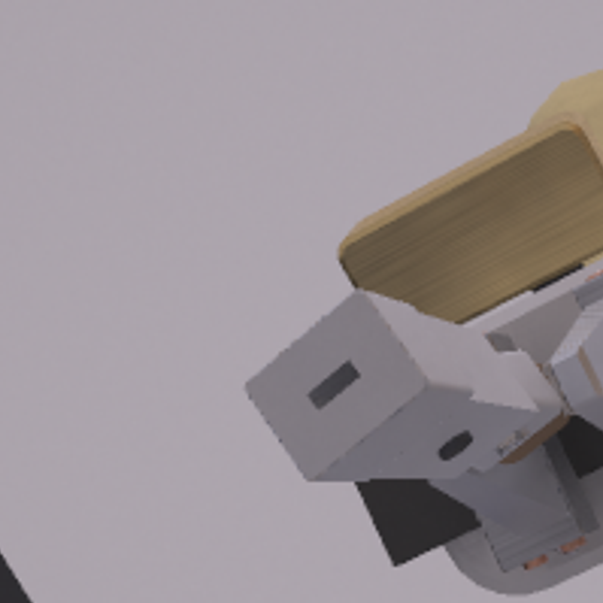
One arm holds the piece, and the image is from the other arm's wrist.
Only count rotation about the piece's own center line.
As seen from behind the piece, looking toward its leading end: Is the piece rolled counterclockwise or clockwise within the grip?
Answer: clockwise
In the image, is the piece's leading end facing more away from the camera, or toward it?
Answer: toward
